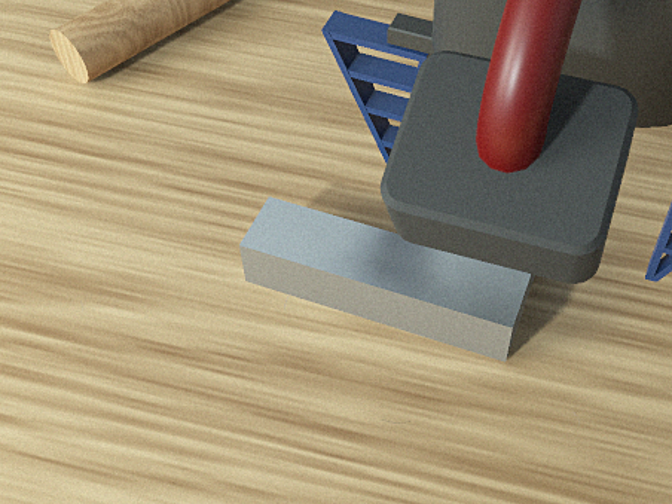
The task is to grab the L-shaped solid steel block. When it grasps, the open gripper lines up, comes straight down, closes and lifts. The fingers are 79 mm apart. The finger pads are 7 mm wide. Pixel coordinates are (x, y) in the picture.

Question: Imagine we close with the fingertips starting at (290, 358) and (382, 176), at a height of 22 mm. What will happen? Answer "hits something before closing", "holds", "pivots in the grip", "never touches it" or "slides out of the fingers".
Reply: never touches it
